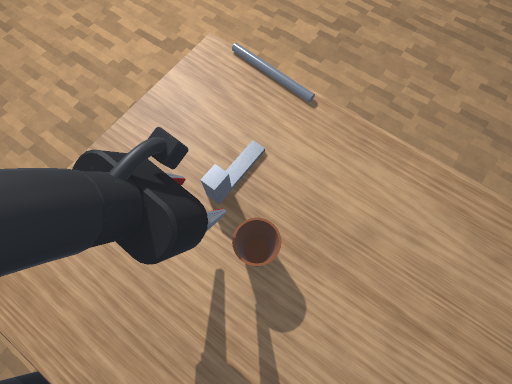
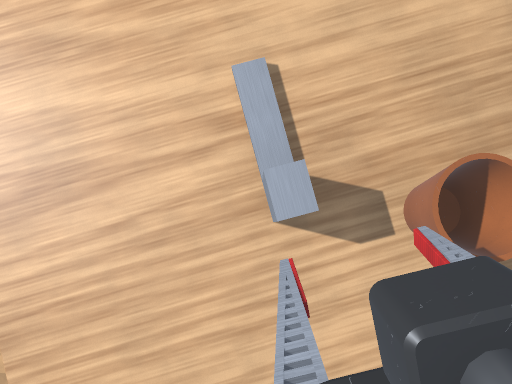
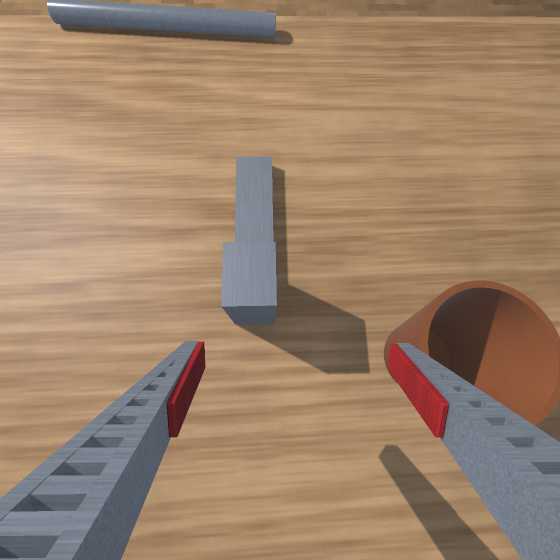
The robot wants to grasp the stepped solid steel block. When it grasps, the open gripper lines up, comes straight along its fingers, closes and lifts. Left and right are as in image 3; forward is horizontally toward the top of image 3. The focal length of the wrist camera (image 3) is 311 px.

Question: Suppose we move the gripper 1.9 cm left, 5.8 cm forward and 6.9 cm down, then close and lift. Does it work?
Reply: Yes
